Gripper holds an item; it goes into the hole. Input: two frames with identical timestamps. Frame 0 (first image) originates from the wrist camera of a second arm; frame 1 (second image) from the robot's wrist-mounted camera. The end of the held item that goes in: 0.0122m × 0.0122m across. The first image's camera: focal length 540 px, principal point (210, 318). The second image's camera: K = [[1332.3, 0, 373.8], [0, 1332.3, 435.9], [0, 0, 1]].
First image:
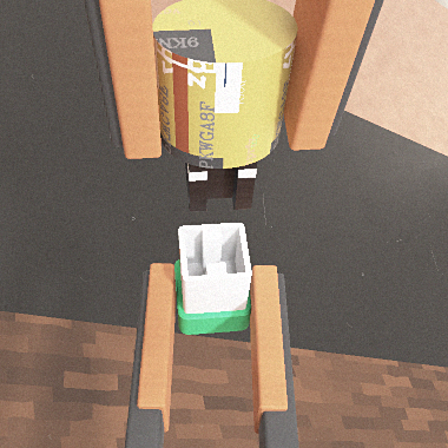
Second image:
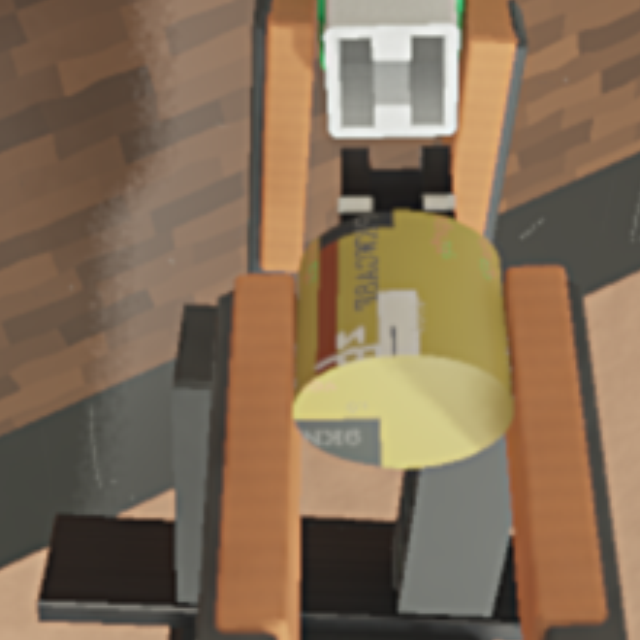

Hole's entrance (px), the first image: (214, 250)
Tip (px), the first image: (217, 188)
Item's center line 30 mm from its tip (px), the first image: (224, 53)
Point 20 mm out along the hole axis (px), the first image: (217, 192)
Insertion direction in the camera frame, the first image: [-0.03, 0.48, 0.87]
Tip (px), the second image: (396, 186)
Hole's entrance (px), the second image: (392, 83)
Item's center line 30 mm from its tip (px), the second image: (402, 381)
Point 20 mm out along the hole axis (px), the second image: (395, 187)
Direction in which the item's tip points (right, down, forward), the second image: [-0.01, -0.77, 0.64]
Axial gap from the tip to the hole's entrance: 0.0206 m
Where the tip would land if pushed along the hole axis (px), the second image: (392, 79)
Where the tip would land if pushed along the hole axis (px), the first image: (214, 249)

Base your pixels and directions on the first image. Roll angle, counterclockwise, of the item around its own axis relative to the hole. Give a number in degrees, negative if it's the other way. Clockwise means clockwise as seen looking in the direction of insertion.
0
